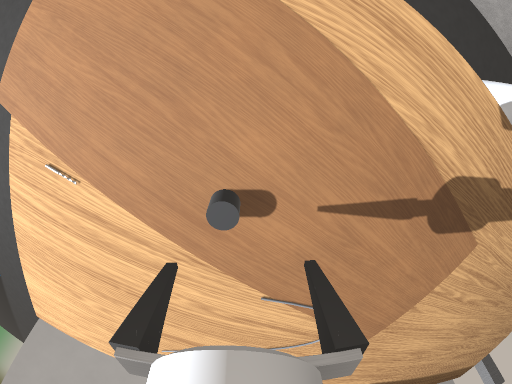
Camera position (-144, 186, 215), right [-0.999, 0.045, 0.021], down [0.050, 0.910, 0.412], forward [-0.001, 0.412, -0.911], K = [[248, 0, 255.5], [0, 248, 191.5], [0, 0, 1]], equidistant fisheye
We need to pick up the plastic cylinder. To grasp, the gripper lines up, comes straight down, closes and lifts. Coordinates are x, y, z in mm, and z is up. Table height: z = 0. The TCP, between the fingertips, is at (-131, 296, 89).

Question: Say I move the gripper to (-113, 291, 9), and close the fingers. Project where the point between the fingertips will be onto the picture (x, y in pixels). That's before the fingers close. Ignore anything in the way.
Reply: (223, 205)

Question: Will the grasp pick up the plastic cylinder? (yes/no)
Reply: yes
